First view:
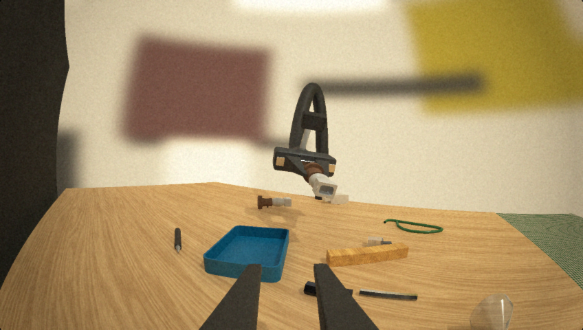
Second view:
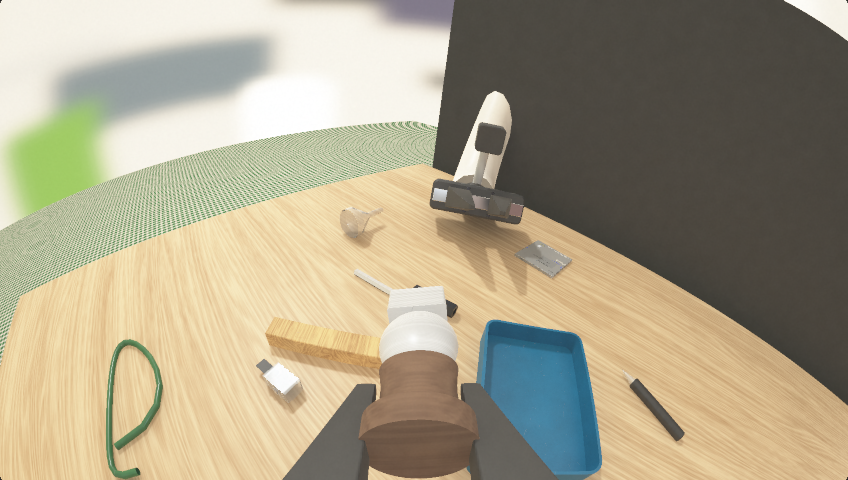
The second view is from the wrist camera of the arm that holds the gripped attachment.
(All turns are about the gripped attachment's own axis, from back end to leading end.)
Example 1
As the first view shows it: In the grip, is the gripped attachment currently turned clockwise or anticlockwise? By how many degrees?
5° clockwise
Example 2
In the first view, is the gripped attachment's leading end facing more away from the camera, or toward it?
toward
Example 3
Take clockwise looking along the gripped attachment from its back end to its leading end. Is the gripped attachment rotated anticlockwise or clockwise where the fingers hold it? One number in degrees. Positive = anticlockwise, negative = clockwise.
5
